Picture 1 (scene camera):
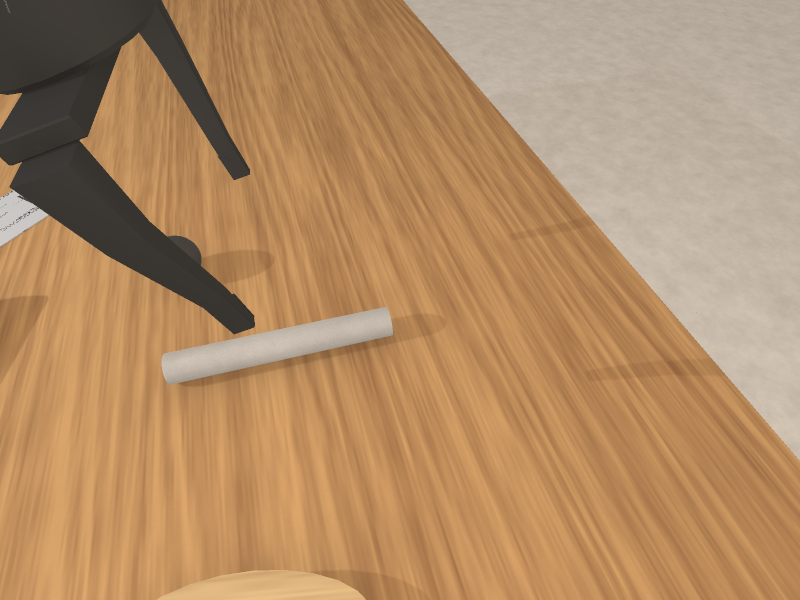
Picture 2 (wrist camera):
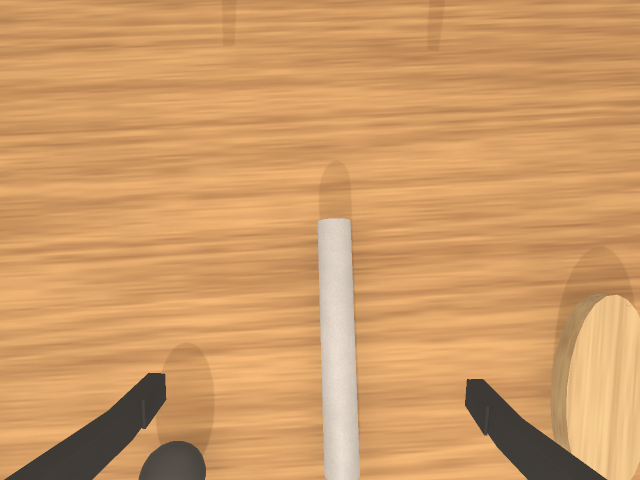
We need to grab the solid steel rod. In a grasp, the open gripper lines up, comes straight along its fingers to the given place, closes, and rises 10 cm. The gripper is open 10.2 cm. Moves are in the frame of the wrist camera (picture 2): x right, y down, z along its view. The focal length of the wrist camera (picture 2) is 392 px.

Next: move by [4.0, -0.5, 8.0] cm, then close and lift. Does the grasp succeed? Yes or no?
Yes

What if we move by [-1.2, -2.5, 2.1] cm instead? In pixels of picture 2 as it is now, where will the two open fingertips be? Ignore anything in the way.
[157, 302] and [415, 307]

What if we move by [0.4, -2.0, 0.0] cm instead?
[179, 327] and [478, 333]
